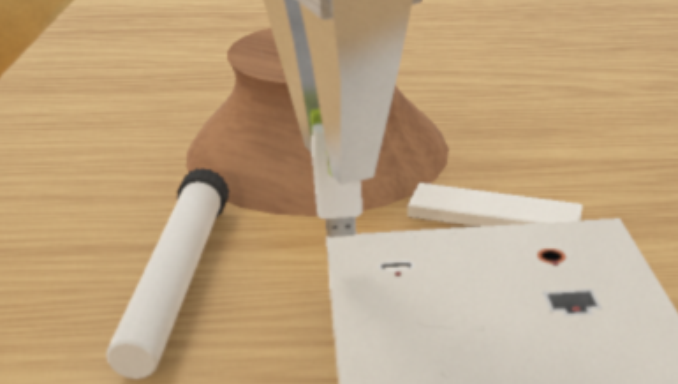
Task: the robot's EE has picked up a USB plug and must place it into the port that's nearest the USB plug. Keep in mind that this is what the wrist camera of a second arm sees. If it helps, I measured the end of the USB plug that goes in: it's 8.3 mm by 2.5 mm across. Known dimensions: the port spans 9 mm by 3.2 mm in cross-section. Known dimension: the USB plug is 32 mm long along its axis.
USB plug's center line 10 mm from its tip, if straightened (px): [340, 203]
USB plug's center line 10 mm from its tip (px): [339, 203]
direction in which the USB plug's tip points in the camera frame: [0.01, 0.79, 0.62]
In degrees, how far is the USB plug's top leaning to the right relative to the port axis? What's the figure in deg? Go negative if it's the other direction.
-1
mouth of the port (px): [396, 265]
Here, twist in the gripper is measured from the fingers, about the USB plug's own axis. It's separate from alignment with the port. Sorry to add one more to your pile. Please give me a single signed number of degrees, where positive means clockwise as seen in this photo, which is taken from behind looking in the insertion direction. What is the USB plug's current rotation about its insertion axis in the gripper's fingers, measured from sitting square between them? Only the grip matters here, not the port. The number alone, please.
19
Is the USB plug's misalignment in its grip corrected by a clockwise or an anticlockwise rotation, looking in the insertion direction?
Anticlockwise
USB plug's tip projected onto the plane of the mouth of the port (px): [343, 265]
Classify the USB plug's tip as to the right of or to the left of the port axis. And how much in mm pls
15.3 mm left
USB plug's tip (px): [341, 234]
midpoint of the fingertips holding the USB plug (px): [338, 164]
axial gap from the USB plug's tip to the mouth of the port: 10.2 mm
